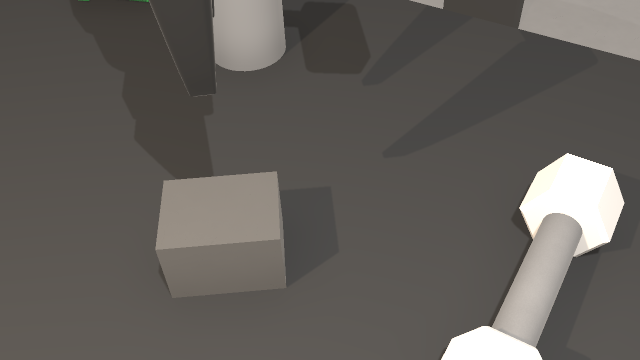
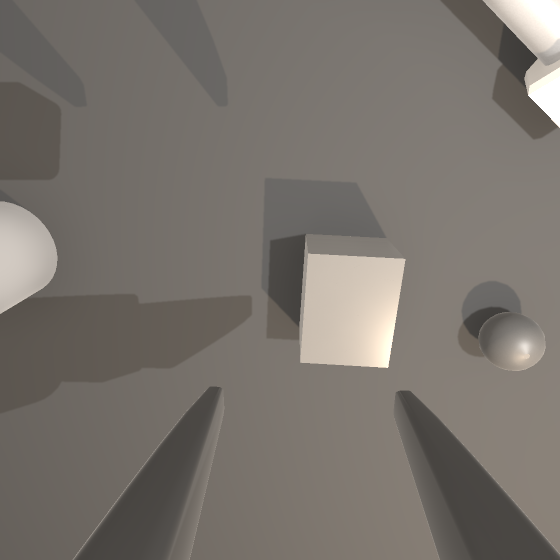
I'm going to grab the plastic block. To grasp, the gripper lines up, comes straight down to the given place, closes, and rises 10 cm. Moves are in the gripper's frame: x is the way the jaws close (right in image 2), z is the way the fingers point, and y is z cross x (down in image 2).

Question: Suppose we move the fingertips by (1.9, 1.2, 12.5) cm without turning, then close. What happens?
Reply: A finger hits the plastic block on the way in.

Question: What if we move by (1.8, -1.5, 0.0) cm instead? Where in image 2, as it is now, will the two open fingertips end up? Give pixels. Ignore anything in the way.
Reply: (271, 365) and (449, 368)

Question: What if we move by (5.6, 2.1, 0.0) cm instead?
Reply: (371, 448) and (537, 452)

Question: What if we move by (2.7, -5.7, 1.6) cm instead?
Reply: (297, 239) and (476, 240)

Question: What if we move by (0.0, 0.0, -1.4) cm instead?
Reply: (217, 423) and (403, 428)

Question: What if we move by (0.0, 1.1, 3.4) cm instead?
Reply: (237, 372) and (374, 375)

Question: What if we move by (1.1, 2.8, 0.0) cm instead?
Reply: (255, 459) and (416, 464)

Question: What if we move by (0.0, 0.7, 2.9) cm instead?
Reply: (235, 370) and (377, 373)
